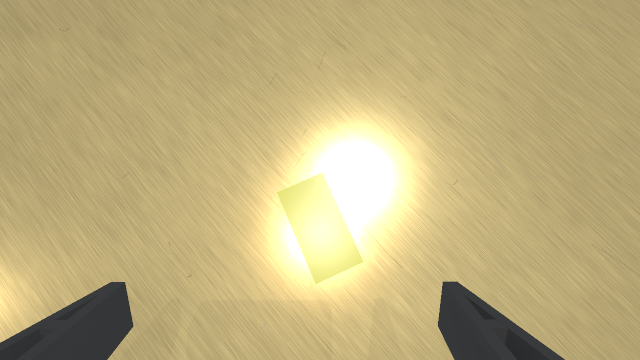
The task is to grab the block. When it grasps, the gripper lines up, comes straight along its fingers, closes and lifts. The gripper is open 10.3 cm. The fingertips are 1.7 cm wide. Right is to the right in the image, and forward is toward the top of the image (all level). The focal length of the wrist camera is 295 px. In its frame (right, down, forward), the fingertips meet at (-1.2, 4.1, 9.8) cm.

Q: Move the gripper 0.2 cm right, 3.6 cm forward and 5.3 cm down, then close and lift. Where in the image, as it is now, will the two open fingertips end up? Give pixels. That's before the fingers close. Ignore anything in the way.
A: (205, 209) and (399, 208)

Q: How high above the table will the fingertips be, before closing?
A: 2.5 cm

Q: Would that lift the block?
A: No.
